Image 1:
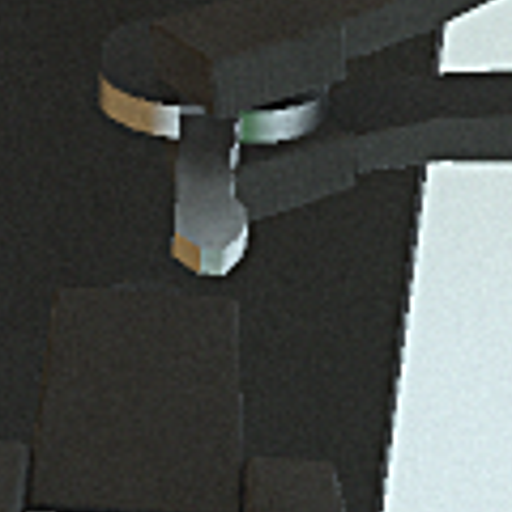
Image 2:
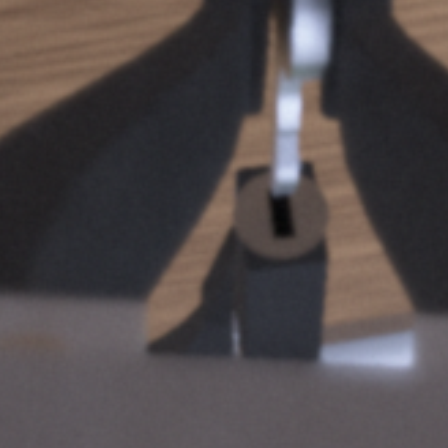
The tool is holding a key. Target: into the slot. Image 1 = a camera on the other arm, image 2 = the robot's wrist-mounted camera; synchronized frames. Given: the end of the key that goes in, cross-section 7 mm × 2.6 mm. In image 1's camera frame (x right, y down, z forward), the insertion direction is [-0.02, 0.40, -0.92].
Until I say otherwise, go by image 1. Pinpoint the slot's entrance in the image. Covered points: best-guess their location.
(143, 347)

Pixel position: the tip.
(211, 261)

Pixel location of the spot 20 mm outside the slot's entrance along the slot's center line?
(150, 235)

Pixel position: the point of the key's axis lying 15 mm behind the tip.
(212, 186)

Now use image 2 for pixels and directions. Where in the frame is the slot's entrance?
(281, 213)

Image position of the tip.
(282, 186)

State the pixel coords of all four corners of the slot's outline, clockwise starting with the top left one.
(266, 190), (288, 187), (296, 237), (273, 240)

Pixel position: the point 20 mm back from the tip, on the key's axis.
(287, 80)

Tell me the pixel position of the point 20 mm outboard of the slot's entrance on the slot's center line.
(285, 116)

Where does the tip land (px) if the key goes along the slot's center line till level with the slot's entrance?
(279, 253)

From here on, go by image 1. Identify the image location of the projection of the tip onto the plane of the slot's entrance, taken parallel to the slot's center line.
(211, 342)

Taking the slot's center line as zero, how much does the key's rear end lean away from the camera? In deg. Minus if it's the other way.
0

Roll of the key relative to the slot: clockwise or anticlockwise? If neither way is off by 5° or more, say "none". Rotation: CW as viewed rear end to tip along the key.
none

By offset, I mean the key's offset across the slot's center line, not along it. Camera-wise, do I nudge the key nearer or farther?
farther

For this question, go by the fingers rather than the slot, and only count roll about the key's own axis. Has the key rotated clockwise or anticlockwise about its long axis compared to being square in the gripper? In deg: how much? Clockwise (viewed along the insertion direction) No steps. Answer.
Anticlockwise, 10°
